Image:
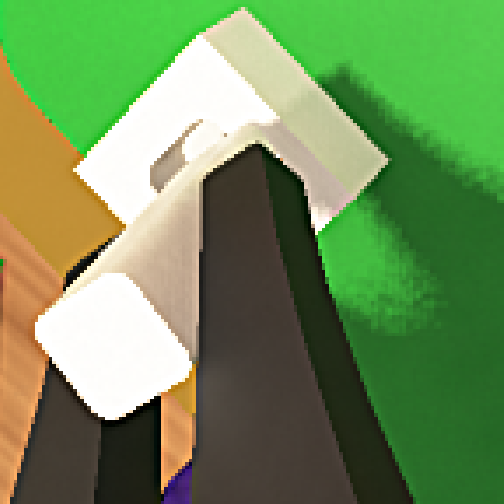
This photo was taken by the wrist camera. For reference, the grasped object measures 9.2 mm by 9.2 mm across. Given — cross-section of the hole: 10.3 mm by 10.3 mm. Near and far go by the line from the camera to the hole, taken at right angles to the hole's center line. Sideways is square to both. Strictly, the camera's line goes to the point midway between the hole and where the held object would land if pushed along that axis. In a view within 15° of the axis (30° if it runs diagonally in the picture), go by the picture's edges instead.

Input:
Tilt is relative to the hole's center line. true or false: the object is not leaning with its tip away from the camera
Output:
false

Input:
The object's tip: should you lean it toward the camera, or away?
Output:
toward

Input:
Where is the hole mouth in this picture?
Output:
(209, 183)

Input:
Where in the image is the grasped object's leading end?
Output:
(243, 184)

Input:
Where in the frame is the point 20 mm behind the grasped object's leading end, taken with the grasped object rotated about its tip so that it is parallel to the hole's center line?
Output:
(146, 271)

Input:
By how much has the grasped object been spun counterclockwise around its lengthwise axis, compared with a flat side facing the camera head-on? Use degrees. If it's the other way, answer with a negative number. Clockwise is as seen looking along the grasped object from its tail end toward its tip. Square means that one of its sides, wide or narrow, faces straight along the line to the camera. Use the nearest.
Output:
-16

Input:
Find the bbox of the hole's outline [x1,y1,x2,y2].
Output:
[140, 109, 280, 253]

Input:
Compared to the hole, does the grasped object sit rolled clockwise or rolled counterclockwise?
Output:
Clockwise

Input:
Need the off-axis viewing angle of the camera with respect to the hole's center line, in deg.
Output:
32

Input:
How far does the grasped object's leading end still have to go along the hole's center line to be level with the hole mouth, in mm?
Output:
2.2 mm

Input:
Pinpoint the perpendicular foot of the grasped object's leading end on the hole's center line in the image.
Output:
(199, 191)

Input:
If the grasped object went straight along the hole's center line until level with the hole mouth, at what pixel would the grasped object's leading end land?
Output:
(252, 176)

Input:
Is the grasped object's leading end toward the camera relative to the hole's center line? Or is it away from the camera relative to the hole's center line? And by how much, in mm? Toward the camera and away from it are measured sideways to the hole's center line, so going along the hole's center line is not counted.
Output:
4.1 mm toward

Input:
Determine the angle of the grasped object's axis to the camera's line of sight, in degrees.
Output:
26

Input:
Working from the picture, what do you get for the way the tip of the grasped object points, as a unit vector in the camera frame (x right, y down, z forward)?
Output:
[0.30, -0.35, 0.89]
